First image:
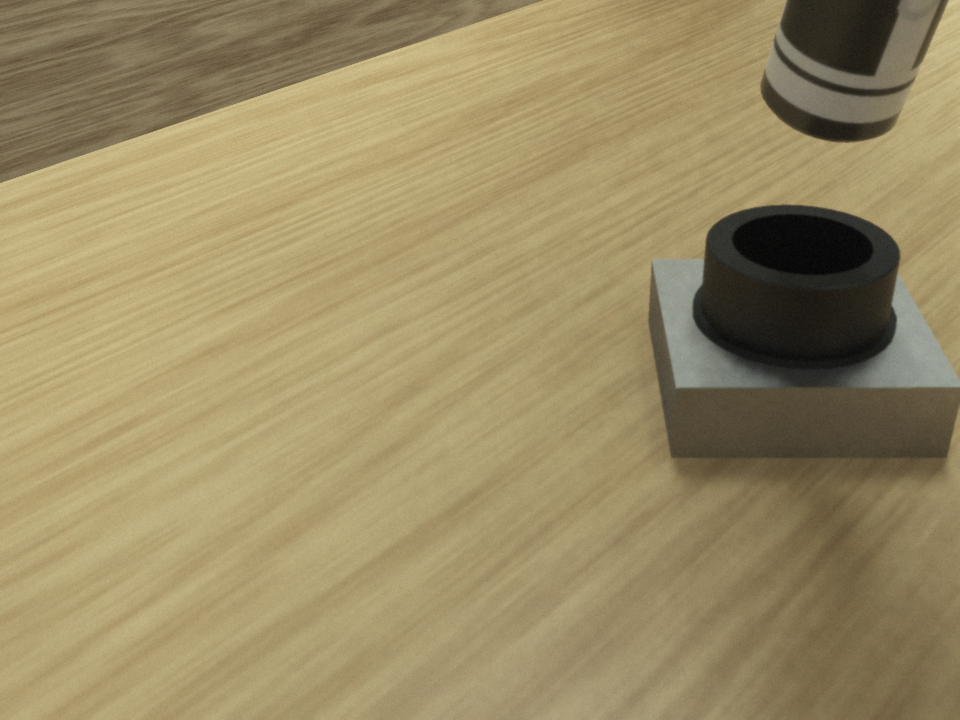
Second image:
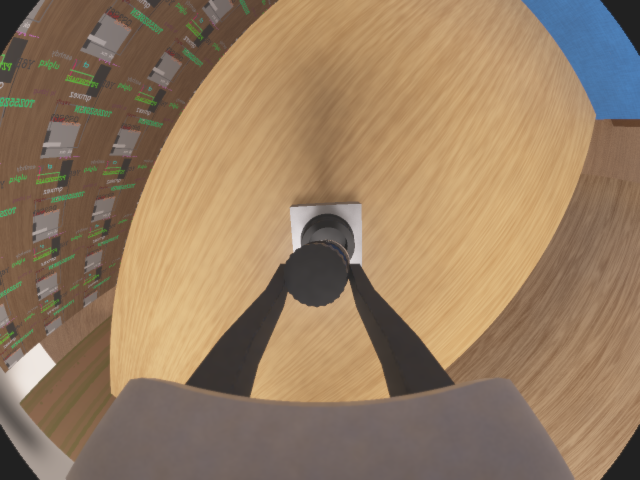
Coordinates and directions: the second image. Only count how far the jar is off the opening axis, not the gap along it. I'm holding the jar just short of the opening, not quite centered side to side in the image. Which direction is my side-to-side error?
Leftward.
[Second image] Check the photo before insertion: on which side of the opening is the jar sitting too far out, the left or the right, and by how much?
The left, 1.5 mm
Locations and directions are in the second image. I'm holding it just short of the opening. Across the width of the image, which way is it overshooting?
To the left.
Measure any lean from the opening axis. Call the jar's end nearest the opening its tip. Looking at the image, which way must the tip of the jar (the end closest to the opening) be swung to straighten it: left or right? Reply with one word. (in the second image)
left
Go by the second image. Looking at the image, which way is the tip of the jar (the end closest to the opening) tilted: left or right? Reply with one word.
right
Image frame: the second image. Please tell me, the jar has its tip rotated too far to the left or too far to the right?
Too far to the right.
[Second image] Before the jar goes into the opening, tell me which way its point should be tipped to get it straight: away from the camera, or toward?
Toward
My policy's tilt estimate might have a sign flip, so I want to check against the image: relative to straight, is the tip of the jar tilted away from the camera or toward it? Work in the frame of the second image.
The tip is tilted away from the camera.
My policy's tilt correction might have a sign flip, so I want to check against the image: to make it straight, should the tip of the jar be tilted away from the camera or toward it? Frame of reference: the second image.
The tip should be tilted toward the camera.
